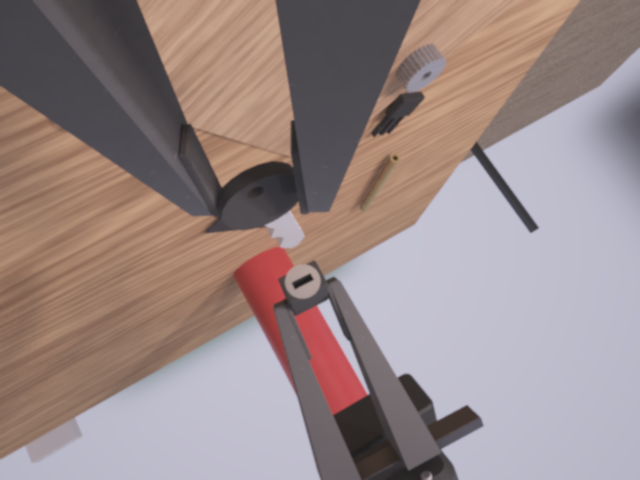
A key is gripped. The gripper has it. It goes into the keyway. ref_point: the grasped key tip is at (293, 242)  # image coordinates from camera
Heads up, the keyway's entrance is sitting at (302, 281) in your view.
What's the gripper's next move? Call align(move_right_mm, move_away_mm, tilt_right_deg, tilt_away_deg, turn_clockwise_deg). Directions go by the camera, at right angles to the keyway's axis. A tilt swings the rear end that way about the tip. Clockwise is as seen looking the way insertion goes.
align(0.3, 1.8, 9, -2, -1)
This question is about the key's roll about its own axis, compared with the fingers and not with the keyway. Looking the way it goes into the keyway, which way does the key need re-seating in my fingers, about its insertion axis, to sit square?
Clockwise
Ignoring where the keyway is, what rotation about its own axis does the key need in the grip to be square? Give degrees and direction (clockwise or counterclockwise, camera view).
26° clockwise
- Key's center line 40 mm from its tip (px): (249, 181)
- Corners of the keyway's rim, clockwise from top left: (291, 282), (310, 272), (314, 279), (294, 289)
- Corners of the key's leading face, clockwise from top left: (287, 240), (294, 236), (298, 244), (291, 248)
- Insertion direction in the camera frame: [0.03, 0.35, 0.94]
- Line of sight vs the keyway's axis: 16 degrees
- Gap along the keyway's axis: 50 mm
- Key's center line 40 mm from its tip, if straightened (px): (278, 179)
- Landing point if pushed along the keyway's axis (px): (303, 285)
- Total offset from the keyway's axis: 2 mm
